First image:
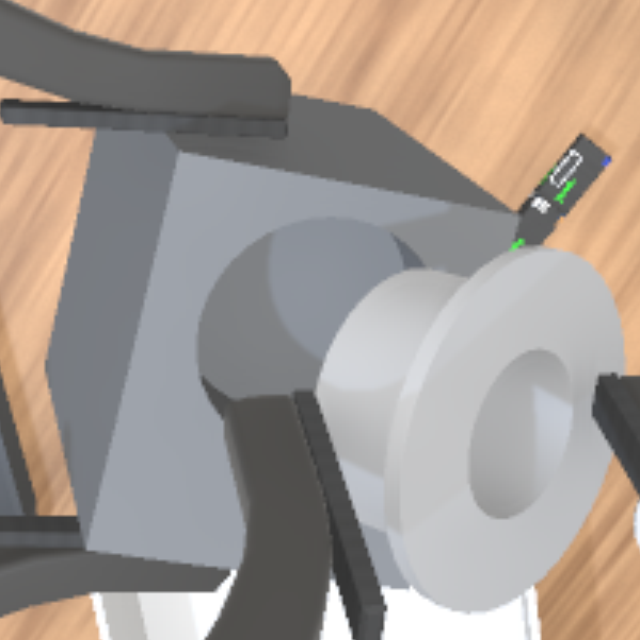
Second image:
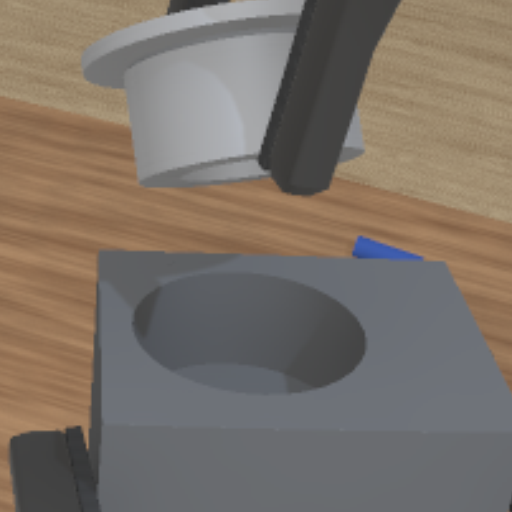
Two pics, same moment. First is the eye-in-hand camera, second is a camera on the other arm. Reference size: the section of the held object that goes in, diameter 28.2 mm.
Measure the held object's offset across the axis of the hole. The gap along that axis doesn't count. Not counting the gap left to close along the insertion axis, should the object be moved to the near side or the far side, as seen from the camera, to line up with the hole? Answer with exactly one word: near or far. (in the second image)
near

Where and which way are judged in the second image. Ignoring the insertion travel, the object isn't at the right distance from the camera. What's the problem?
It's too far from the camera.

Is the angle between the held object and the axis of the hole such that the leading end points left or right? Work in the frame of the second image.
Right

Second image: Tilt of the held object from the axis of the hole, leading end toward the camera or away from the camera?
Toward
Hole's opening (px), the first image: (321, 339)
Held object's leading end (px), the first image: (401, 397)
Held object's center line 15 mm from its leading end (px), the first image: (512, 431)
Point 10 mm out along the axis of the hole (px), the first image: (343, 369)
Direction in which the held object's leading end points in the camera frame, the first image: [-0.60, -0.15, 0.79]
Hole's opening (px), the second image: (249, 328)
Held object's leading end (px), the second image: (251, 168)
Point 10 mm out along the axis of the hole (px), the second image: (258, 259)
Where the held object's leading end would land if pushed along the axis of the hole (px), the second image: (236, 314)
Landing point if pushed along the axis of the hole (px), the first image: (351, 333)
